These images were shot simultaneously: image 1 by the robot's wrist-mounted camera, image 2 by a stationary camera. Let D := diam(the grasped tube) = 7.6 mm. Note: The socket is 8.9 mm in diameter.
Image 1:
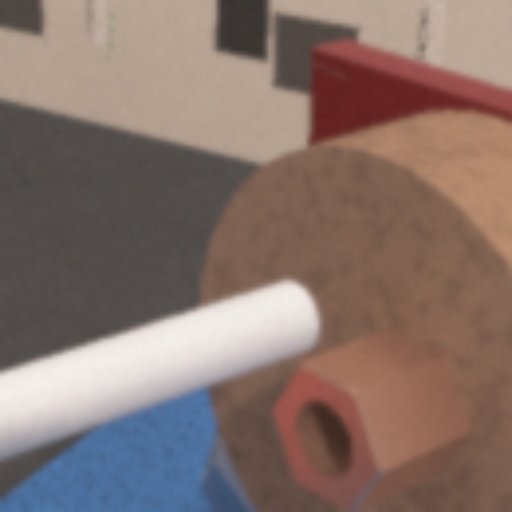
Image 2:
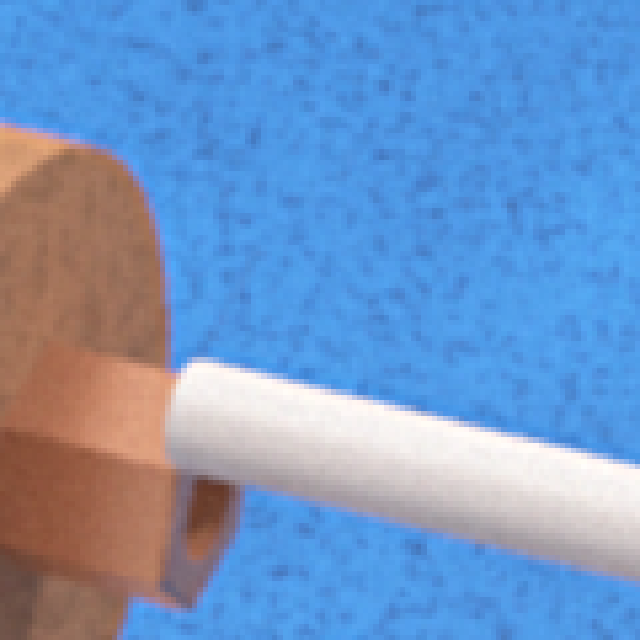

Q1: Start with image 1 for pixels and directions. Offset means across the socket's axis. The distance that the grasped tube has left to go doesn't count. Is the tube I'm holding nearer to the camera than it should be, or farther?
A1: It's nearer than it should be.

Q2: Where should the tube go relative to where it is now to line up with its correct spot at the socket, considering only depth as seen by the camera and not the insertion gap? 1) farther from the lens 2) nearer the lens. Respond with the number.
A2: 1

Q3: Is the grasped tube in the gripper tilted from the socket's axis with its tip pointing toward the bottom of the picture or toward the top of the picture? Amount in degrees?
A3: Down, 1 deg

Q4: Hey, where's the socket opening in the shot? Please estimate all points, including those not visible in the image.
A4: (324, 439)

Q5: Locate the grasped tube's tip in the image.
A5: (293, 316)

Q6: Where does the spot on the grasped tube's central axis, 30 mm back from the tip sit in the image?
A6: (58, 397)

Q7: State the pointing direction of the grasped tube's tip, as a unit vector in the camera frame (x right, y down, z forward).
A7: [0.79, -0.27, 0.55]

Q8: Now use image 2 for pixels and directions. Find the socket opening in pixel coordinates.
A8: (210, 500)

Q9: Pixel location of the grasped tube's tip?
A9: (187, 414)

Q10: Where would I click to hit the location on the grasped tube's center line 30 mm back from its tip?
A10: (586, 513)

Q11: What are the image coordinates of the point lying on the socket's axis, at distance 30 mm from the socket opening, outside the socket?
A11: (601, 600)

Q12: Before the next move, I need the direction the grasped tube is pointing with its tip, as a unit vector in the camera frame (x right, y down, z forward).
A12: [-0.94, -0.22, 0.26]

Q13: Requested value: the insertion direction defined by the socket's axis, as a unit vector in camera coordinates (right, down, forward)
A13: [-0.94, -0.22, 0.25]

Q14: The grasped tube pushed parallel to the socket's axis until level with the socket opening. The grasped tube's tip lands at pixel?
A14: (171, 410)

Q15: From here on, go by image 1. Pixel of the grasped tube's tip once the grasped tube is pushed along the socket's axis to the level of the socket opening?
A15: (302, 313)

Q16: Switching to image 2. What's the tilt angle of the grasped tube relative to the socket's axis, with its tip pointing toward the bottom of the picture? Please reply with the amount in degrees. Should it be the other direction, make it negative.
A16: 0

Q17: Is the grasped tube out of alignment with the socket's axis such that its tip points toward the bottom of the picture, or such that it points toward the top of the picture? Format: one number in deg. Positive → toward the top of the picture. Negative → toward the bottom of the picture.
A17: 0
